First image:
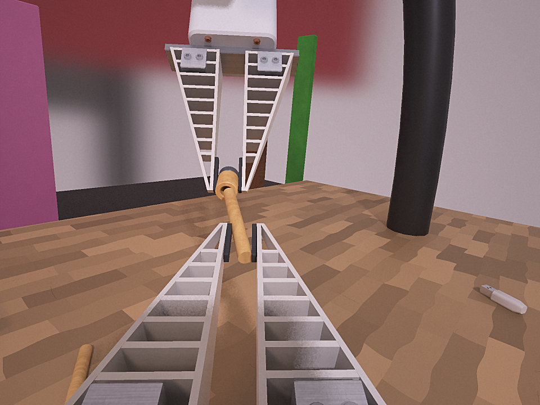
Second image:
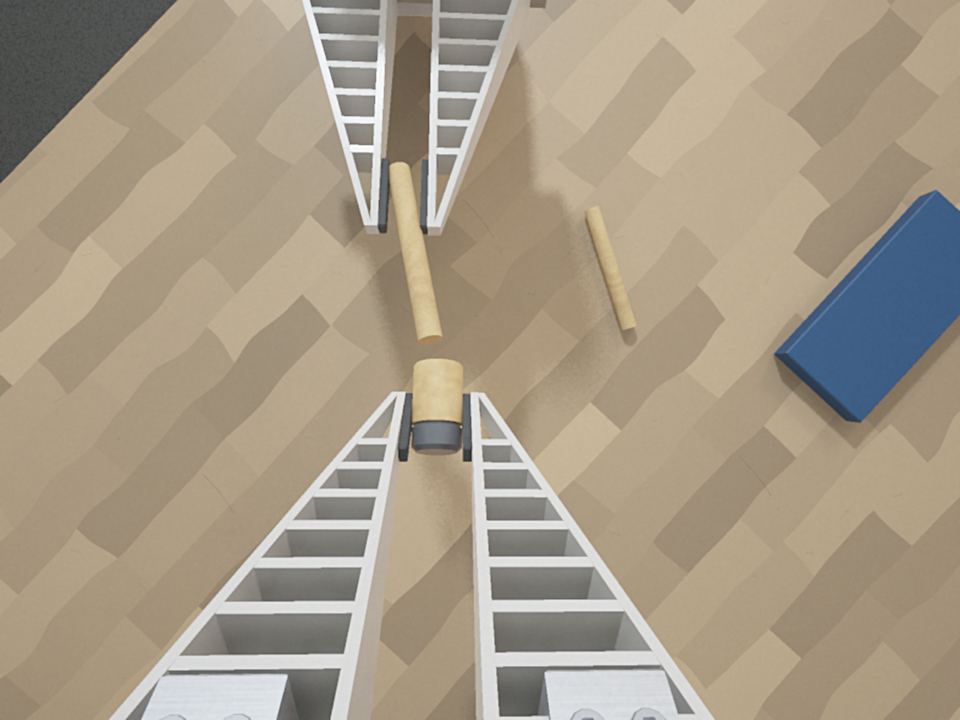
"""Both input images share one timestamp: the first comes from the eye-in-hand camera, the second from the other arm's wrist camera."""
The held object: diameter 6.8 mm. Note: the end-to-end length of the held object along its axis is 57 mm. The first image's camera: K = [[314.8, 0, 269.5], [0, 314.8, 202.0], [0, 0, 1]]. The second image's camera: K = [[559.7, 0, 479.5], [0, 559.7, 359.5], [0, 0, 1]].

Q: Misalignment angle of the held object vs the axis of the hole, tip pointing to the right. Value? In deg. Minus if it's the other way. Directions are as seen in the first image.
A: -11
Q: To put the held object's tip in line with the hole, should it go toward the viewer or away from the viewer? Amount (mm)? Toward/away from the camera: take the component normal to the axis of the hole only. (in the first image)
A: Away, 3.5 mm
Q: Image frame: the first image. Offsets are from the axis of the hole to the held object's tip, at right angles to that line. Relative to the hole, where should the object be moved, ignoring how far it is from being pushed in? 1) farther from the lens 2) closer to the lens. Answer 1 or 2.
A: 1
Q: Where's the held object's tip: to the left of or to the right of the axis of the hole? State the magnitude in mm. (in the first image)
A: Right, 1.7 mm
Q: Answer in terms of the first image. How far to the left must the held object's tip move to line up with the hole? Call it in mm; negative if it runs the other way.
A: +1.7
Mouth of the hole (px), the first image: (226, 191)
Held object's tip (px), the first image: (229, 192)
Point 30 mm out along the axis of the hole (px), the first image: (221, 219)
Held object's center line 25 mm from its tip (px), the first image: (235, 216)
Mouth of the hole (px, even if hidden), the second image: (438, 366)
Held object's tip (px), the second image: (430, 339)
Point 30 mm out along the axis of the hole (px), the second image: (440, 269)
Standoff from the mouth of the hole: 6.6 mm
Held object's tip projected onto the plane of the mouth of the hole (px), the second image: (429, 362)
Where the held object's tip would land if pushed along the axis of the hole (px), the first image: (229, 187)
